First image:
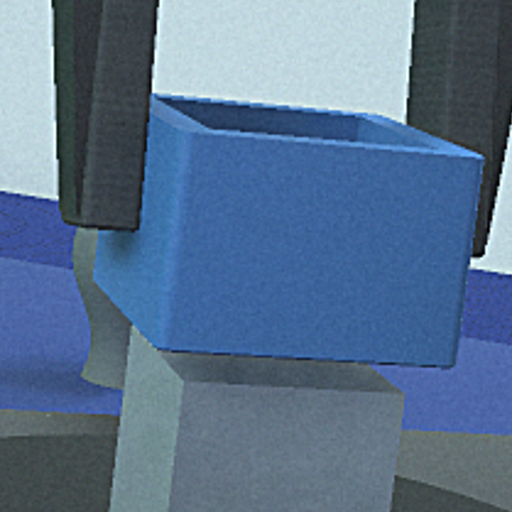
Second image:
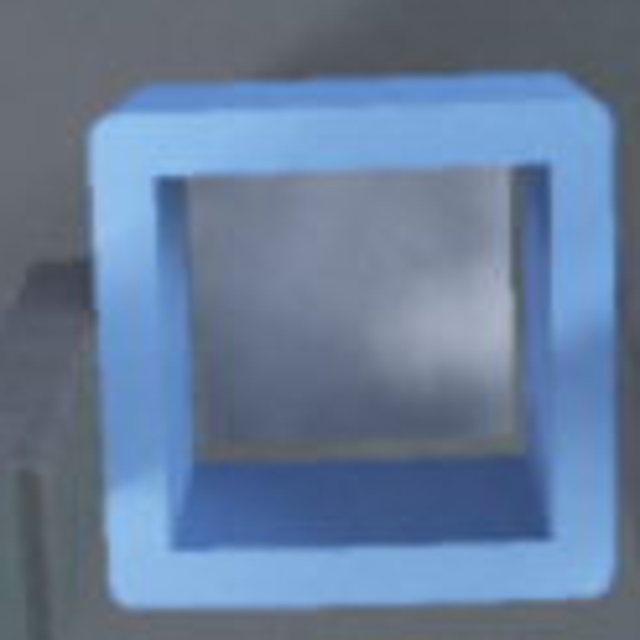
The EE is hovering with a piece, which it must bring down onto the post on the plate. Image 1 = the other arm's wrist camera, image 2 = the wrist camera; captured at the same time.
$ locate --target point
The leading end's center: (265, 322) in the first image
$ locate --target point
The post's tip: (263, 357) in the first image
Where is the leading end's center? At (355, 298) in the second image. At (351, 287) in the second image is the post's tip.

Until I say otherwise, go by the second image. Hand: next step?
It's lined up and straight, so guide it straight on.
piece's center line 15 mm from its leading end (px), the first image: (282, 184)
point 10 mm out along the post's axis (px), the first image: (274, 266)
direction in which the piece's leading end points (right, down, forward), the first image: [-0.12, 0.99, 0.08]
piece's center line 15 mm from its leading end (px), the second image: (356, 340)
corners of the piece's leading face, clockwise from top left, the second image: (126, 86), (571, 72), (576, 501), (143, 512)
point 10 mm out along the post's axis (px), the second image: (352, 312)
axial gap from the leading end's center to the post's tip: 3.9 mm
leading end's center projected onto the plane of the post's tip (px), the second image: (355, 288)
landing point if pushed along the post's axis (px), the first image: (260, 357)
